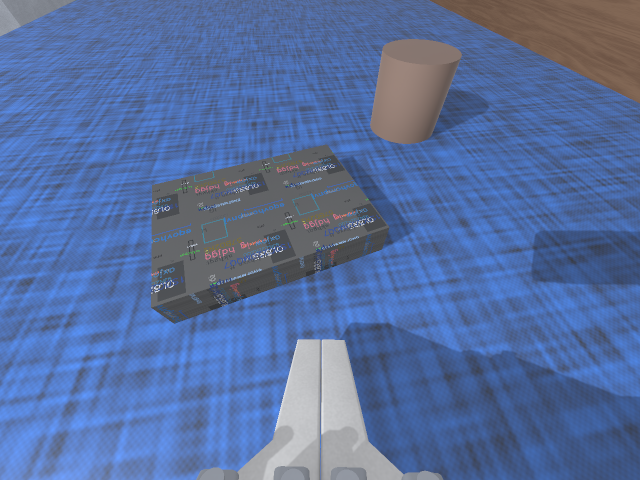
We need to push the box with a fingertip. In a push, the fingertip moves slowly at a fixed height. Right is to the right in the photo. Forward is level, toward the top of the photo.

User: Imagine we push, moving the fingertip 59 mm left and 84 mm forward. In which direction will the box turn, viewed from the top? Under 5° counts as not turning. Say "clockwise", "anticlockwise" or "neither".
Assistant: clockwise

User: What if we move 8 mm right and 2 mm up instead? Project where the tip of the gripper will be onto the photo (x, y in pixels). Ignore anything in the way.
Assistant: [342, 365]
